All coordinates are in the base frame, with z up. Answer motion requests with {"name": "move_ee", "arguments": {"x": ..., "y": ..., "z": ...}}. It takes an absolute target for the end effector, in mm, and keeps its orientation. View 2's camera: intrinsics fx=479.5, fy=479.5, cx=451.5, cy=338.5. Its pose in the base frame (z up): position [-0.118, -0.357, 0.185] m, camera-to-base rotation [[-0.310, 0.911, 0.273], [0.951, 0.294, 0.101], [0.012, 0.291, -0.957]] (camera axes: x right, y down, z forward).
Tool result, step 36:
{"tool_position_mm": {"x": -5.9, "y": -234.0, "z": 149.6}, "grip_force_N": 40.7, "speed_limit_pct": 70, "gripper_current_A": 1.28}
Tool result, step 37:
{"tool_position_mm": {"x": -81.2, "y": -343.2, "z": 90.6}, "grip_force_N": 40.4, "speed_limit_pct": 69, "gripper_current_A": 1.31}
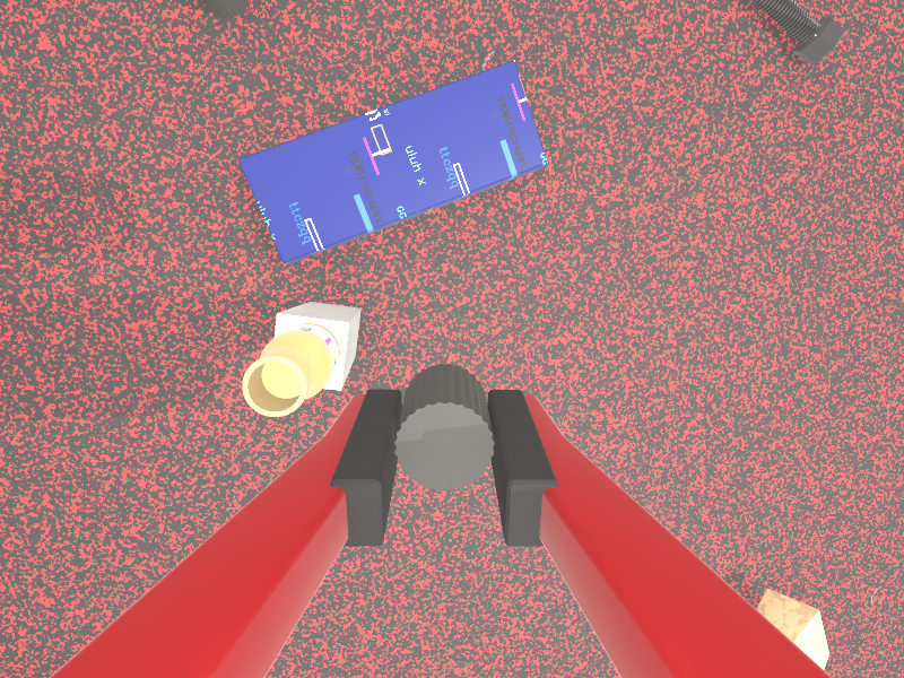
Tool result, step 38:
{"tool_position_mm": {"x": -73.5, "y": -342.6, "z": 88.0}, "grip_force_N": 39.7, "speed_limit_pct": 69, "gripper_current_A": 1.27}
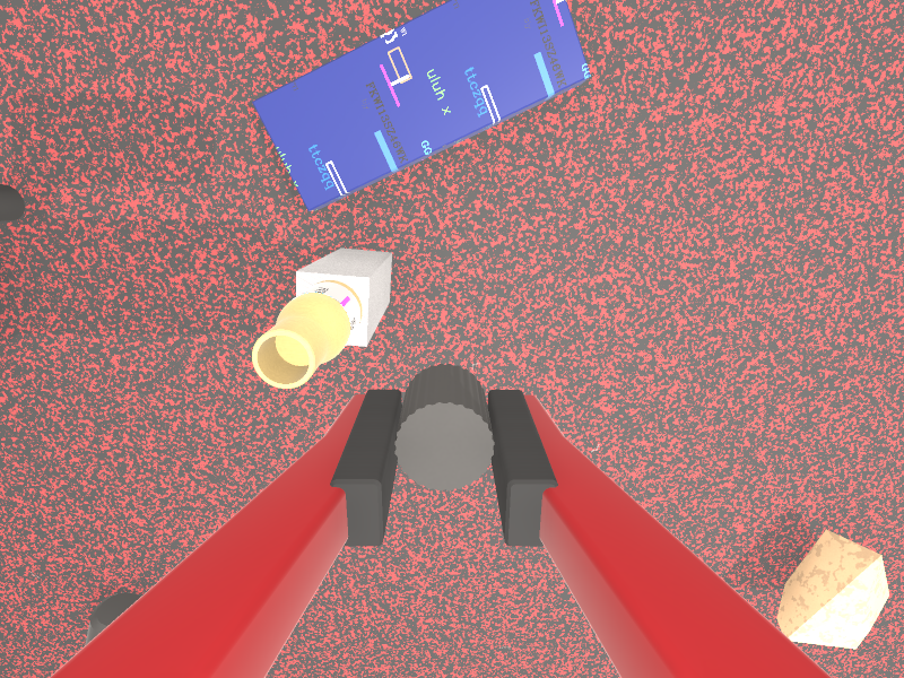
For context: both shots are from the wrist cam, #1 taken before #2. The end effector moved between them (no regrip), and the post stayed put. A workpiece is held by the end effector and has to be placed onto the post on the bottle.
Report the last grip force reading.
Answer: 39.7 N

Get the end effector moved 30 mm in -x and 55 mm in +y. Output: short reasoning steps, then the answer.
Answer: Now at {"x": -73.5, "y": -342.6, "z": 88.0}
Move by {"x": -30.0, "y": 55.0, "z": 0.0}
x: -73.5 - 30.0 = -103.5
y: -342.6 + 55.0 = -287.6
z: 88.0 + 0.0 = 88.0
Answer: {"name": "move_ee", "arguments": {"x": -103.5, "y": -287.6, "z": 88.0}}

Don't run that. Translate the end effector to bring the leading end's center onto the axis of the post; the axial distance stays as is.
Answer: {"name": "move_ee", "arguments": {"x": -72.1, "y": -380.4, "z": 88.0}}
